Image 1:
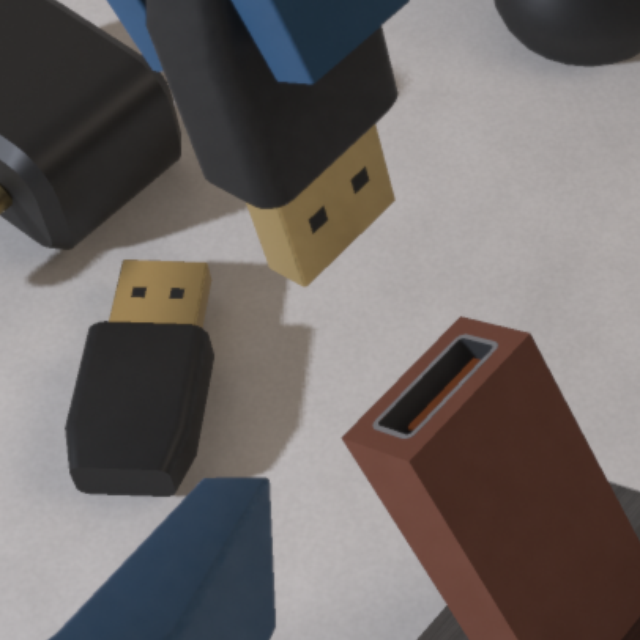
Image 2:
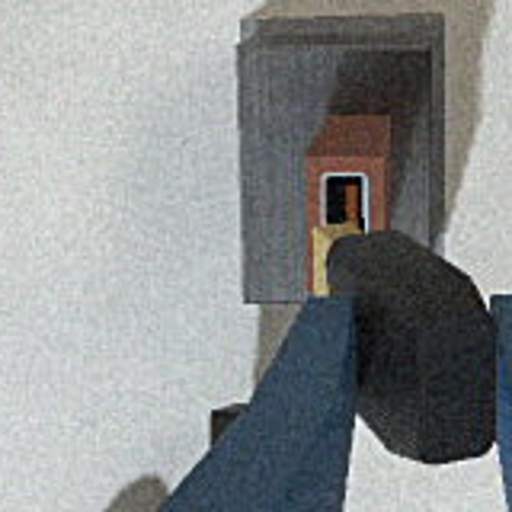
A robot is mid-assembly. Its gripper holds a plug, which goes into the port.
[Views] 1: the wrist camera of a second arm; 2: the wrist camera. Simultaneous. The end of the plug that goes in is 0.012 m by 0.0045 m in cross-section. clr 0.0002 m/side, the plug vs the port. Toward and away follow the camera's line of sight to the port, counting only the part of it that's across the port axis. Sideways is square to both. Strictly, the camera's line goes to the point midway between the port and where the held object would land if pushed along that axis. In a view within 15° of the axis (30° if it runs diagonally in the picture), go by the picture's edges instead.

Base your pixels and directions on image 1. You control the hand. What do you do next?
Tilt the plug's tail end 9° left and 20° away from the camera, pivoting on its leading end. Move the plug 1 mm right. Then push it straight in.
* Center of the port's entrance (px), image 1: [436, 385]
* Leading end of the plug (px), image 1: [333, 234]
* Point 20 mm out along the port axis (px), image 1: [339, 218]
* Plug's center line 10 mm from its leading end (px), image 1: [308, 153]
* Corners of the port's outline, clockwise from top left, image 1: [461, 337], [495, 346], [409, 436], [376, 424]
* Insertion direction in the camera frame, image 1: [0.39, 0.77, 0.51]
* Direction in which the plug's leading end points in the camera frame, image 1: [0.11, 0.66, 0.75]
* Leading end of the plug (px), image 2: [333, 276]
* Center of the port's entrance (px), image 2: [344, 224]
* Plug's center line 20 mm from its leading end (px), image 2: [397, 334]
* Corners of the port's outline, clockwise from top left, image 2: [324, 176], [363, 176], [364, 271], [326, 271]
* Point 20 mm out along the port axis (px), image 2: [333, 268]
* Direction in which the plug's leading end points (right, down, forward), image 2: [-0.36, -0.16, 0.92]
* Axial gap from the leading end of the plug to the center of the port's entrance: 19 mm
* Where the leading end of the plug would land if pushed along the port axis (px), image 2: [343, 233]
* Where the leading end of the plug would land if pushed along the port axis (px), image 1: [426, 393]
